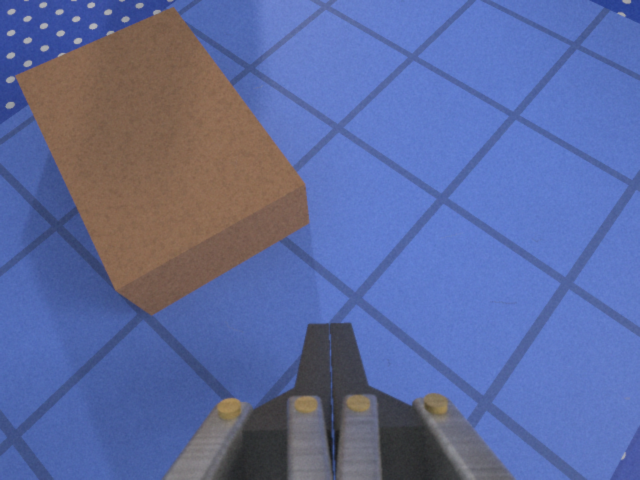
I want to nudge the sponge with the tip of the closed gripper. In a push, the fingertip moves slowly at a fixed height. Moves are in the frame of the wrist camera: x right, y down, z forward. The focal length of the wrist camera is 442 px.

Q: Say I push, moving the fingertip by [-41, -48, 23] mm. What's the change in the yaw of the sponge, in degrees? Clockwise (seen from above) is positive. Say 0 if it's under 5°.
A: 0
